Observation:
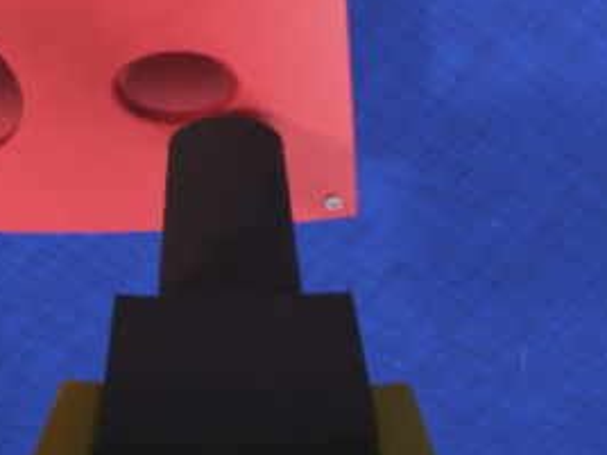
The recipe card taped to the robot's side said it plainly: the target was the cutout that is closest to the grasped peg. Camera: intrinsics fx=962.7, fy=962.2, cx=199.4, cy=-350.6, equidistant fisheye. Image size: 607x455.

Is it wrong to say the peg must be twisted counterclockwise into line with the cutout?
No
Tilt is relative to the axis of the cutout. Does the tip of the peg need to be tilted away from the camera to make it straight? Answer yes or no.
yes
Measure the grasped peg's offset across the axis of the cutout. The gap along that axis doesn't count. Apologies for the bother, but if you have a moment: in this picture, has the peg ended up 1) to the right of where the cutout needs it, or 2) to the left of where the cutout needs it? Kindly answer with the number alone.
1
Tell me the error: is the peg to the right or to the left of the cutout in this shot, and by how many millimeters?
To the right, 12 millimeters
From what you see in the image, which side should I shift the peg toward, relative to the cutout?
The left
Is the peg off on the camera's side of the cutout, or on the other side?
the other side
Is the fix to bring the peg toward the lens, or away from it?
Toward the lens, 10 mm.
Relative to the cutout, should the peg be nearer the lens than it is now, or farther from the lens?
Nearer
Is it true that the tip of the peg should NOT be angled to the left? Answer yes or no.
yes
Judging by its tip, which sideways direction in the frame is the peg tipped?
Left
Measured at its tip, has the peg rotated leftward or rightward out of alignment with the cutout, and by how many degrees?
Leftward, 1.8°
